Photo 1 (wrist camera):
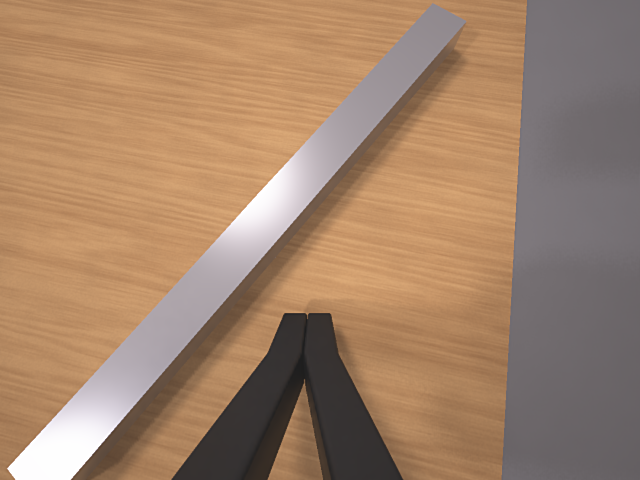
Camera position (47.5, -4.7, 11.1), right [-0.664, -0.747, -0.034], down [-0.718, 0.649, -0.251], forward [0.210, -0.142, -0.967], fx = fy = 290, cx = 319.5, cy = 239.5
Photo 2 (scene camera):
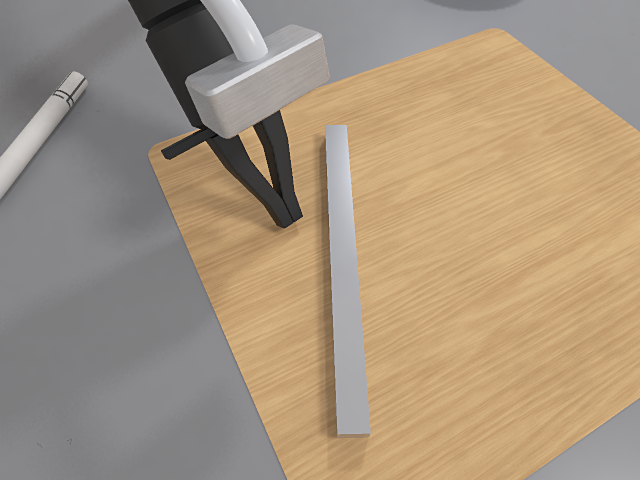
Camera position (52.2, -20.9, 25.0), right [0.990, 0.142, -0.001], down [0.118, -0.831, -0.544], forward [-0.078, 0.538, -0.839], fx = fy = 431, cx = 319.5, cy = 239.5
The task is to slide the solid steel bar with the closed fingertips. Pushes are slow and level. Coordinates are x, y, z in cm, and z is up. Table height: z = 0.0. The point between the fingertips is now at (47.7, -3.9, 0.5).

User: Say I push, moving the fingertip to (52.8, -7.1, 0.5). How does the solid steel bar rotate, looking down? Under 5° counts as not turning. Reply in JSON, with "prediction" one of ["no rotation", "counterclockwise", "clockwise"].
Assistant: {"prediction": "no rotation"}

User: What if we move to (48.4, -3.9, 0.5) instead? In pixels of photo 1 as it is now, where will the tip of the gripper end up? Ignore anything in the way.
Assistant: (293, 311)

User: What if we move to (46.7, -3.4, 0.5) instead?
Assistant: (316, 359)

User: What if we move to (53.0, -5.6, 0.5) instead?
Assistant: (251, 193)
